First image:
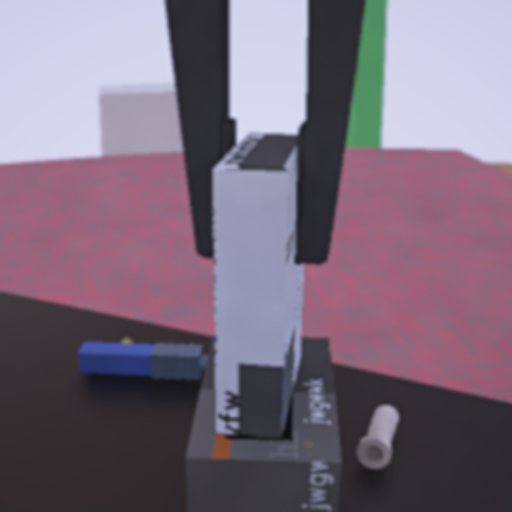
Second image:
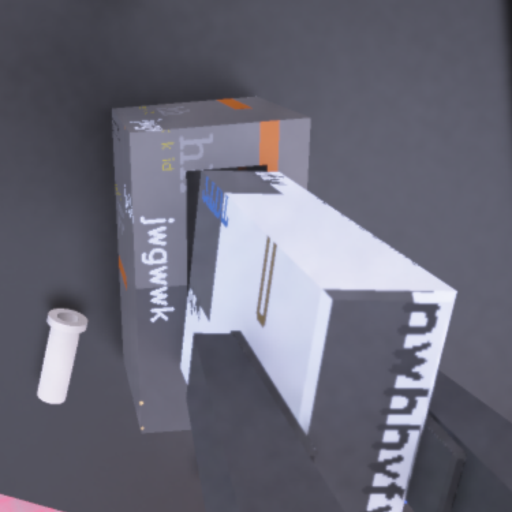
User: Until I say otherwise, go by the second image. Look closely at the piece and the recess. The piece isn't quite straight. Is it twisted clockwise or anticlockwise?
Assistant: clockwise
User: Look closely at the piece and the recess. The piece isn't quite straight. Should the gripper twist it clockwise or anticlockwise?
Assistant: anticlockwise
